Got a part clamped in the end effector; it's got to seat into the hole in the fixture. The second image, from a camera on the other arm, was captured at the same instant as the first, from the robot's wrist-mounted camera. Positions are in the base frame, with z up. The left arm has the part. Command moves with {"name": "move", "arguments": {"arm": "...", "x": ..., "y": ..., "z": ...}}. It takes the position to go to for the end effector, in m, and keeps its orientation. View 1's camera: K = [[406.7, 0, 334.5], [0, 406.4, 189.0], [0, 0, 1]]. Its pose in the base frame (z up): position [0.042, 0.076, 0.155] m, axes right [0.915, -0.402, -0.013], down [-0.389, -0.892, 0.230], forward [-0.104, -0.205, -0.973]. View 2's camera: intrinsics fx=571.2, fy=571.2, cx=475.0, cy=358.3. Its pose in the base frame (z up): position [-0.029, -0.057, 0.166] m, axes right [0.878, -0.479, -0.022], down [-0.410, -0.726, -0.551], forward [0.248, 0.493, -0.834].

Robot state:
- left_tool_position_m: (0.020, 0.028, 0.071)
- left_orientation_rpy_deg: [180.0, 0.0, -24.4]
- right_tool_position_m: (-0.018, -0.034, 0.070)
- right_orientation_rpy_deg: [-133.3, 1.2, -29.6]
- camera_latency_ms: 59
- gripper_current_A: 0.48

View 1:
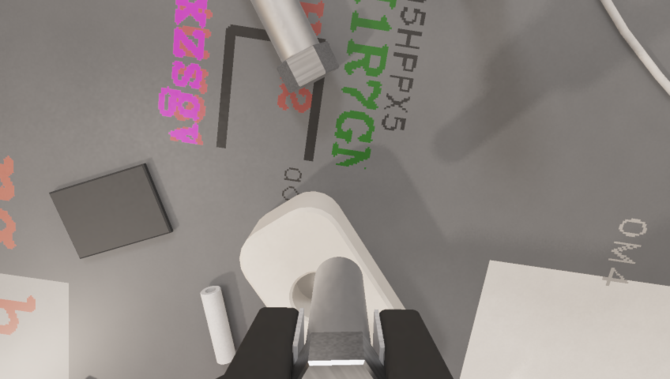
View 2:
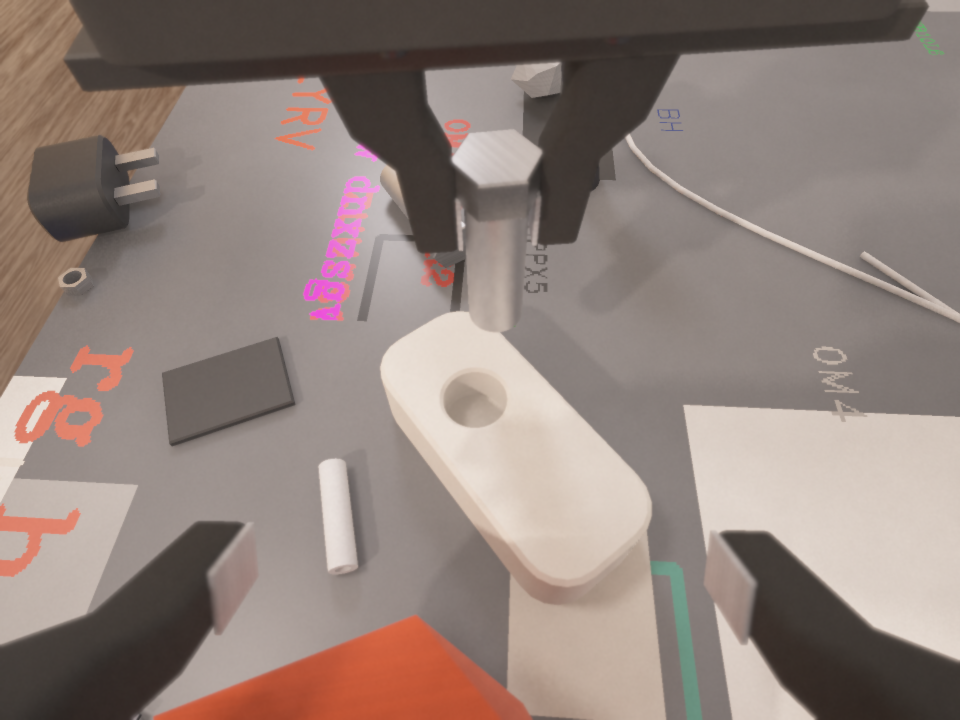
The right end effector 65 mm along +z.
{"name": "move", "arguments": {"arm": "right", "x": -0.018, "y": -0.034, "z": 0.135}}
